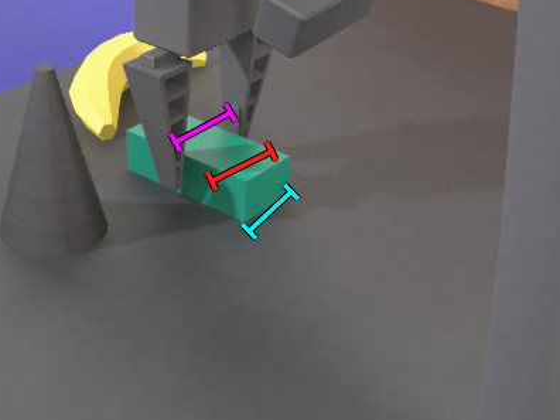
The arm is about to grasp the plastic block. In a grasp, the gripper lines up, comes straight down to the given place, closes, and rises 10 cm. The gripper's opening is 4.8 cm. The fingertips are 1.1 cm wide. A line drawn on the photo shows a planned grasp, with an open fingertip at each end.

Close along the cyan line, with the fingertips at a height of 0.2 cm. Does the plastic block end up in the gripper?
No.
